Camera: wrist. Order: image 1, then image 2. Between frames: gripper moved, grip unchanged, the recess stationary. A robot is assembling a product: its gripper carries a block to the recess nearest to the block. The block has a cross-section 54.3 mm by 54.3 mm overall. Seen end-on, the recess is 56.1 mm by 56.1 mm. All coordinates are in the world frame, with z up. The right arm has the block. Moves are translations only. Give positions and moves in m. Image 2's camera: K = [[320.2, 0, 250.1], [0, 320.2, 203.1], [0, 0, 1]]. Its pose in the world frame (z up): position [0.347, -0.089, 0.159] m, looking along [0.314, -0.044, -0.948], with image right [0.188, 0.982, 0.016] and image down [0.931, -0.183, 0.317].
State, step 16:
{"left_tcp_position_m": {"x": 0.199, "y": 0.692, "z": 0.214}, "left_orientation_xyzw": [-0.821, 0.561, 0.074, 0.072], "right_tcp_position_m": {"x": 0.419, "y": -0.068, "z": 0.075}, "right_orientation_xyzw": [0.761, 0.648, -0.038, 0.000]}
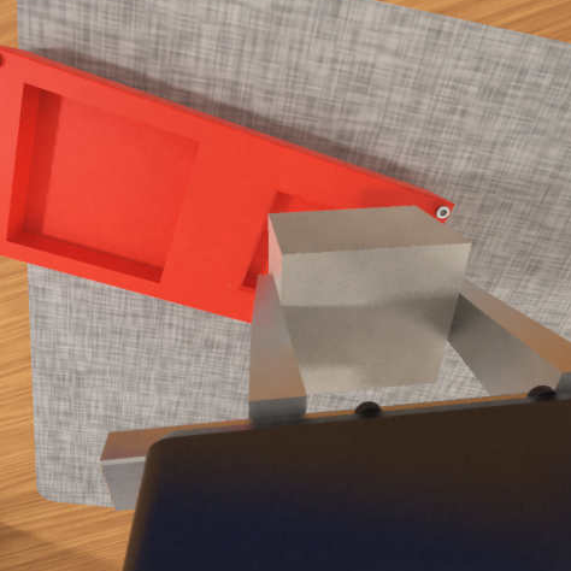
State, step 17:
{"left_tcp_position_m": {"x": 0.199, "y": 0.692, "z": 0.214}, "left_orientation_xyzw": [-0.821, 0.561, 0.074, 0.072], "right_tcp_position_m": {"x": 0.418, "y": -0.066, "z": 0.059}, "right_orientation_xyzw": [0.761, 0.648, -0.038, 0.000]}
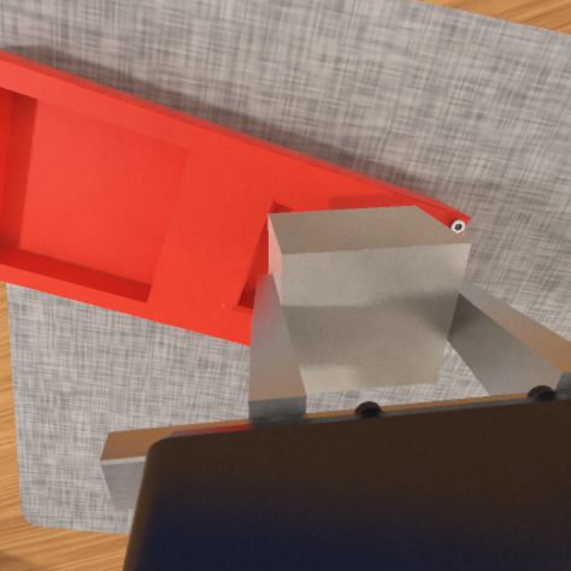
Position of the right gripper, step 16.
{"x": 0.419, "y": -0.068, "z": 0.075}
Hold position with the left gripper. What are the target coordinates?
{"x": 0.199, "y": 0.692, "z": 0.214}
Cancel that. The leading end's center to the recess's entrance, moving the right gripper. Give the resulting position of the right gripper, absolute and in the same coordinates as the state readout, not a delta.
{"x": 0.432, "y": -0.073, "z": 0.036}
